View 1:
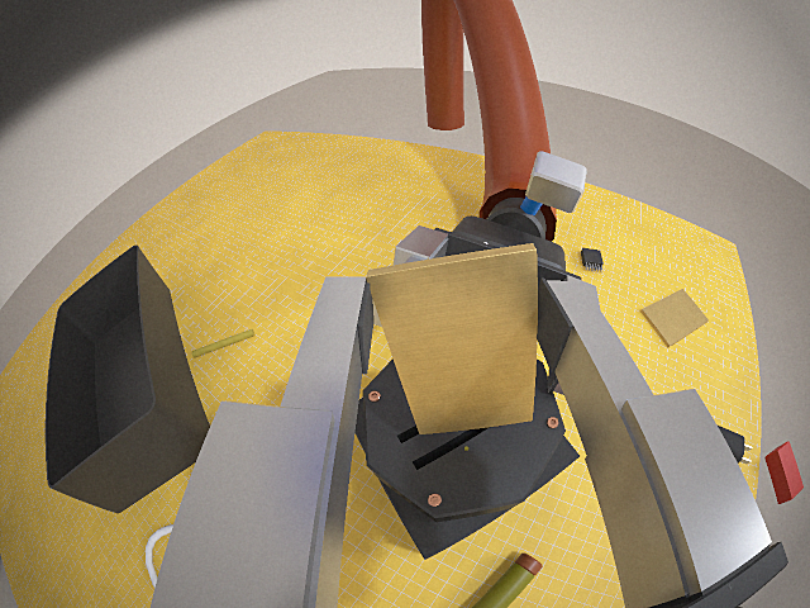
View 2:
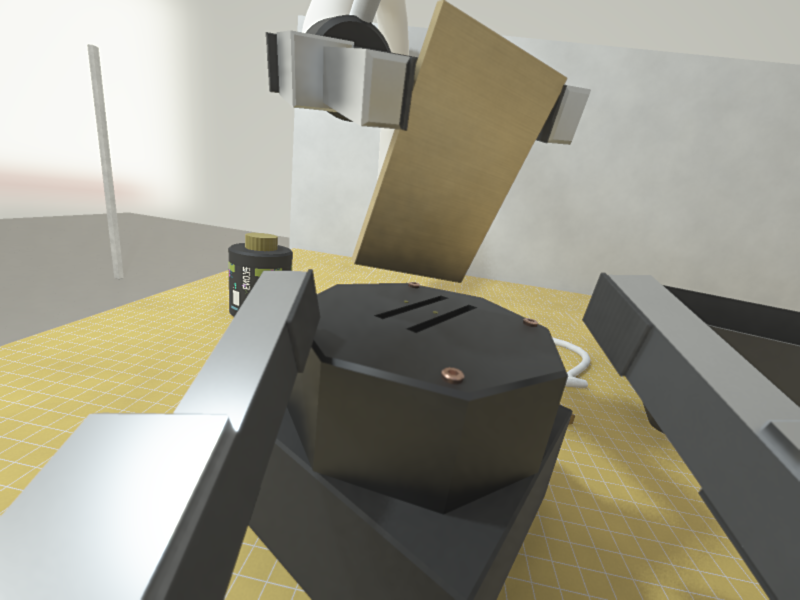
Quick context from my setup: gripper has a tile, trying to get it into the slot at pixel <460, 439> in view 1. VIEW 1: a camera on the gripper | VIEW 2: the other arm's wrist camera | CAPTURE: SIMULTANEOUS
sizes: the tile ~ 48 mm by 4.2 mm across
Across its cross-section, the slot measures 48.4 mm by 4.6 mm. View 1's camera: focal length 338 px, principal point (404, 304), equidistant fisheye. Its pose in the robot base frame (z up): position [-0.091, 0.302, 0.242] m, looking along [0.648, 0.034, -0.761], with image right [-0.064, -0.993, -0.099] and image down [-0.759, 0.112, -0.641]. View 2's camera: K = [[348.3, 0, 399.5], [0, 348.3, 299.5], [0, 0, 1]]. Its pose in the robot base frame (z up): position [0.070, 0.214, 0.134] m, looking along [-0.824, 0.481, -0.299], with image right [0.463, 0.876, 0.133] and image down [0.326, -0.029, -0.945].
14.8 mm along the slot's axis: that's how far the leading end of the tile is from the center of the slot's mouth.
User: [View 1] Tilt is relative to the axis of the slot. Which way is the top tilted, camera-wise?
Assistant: Away from the camera.
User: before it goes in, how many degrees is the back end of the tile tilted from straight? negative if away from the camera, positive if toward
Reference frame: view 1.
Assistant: -13°
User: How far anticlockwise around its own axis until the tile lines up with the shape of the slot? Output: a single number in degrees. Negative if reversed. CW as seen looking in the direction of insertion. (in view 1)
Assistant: 29
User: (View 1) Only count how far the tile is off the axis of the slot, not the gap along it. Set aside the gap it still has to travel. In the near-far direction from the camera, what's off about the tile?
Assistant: It's too far from the camera.
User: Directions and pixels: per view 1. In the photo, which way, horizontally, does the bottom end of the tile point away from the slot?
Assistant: Right
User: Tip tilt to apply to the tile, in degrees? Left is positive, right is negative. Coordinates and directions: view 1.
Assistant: +11°
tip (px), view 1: (475, 425)
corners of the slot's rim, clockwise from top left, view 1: (411, 461), (500, 409), (505, 417), (416, 470)
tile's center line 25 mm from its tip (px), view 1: (470, 387)
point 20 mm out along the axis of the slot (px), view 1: (462, 425)
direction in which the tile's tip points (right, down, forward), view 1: [0.22, 0.81, 0.54]
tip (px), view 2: (410, 272)
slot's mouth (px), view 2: (415, 305)
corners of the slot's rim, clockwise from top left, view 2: (373, 315), (440, 295), (449, 298), (382, 319)
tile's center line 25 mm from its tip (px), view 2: (435, 213)
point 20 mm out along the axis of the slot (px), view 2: (423, 258)
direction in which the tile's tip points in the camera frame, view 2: [-0.35, 0.81, 0.46]
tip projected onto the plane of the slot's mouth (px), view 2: (404, 307)
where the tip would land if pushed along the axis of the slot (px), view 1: (472, 435)
